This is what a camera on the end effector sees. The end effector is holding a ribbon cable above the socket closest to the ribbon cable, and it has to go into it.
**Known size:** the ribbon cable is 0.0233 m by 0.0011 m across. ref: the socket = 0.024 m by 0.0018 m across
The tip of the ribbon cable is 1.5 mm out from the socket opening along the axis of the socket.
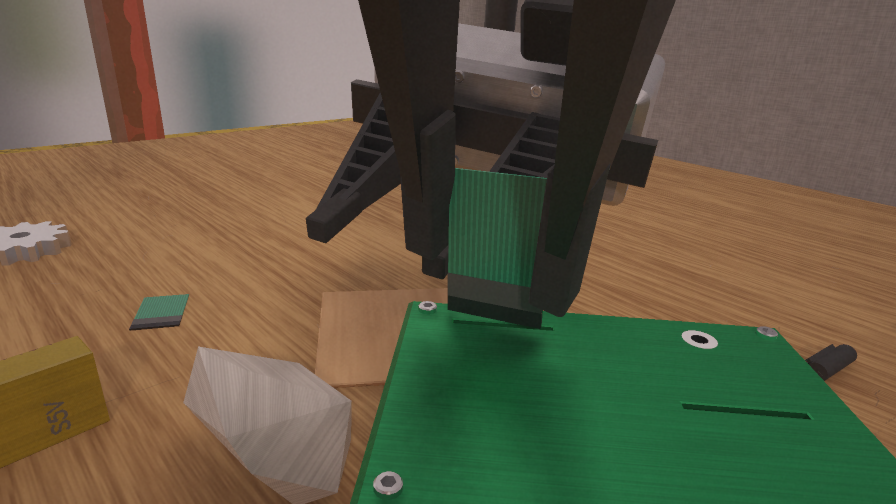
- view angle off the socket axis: 60°
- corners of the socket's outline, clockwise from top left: (453, 318), (552, 326), (553, 330), (453, 322)
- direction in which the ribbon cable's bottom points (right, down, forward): [-0.01, 0.92, 0.40]
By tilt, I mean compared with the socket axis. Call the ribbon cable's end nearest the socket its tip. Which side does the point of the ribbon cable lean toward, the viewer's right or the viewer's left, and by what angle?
The viewer's right, 2°
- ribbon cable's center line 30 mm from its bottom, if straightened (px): (504, 197)
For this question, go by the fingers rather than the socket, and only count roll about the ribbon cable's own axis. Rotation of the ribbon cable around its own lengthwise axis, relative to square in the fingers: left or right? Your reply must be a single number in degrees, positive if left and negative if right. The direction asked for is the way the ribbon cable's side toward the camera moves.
-8
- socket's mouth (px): (503, 324)
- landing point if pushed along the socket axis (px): (492, 323)
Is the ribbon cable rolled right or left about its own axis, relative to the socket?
left
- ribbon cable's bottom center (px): (493, 318)
